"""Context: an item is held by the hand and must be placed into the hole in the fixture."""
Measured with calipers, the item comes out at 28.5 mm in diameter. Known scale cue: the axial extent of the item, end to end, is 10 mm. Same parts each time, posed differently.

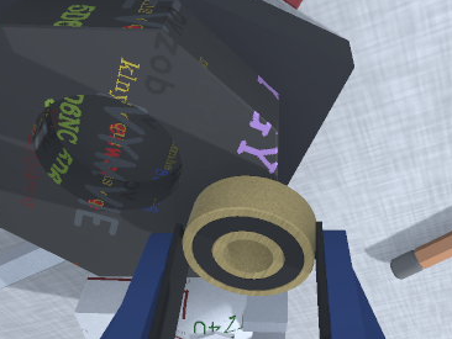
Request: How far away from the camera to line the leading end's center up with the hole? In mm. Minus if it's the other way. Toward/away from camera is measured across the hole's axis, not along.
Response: -7.3
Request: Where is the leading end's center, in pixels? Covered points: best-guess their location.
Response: (254,224)
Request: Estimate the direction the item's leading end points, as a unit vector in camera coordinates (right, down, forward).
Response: [0.07, -0.70, 0.71]

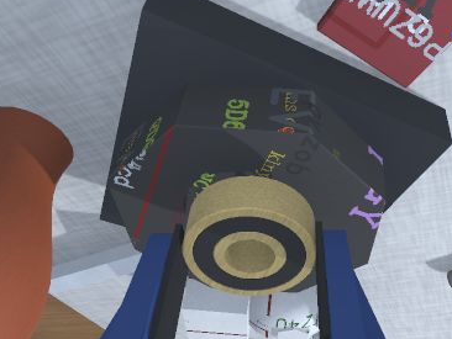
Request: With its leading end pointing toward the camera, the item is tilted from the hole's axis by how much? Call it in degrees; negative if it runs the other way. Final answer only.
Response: -8.0
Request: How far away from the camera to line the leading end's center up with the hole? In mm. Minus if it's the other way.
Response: +5.3
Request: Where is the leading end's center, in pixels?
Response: (252,224)
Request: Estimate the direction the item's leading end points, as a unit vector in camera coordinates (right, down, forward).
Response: [-0.03, -0.70, 0.71]

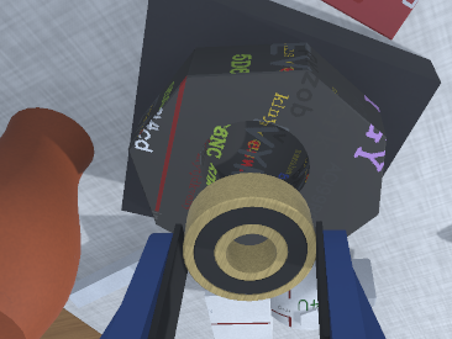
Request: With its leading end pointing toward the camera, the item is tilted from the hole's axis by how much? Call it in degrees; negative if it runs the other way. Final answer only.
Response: -9.9
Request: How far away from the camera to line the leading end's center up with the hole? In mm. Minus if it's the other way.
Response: +0.1
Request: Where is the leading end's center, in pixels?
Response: (250,227)
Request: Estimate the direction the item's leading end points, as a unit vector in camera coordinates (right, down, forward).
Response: [-0.13, -0.58, 0.81]

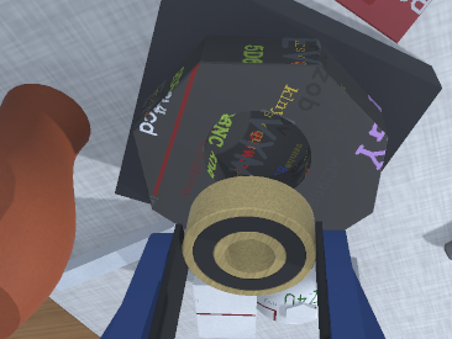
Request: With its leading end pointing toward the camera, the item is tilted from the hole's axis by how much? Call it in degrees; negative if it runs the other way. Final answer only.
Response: 0.0
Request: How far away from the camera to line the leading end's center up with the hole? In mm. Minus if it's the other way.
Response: 0.0
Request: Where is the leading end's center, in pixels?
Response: (252,224)
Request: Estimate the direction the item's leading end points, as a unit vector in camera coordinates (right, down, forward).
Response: [-0.03, -0.70, 0.71]
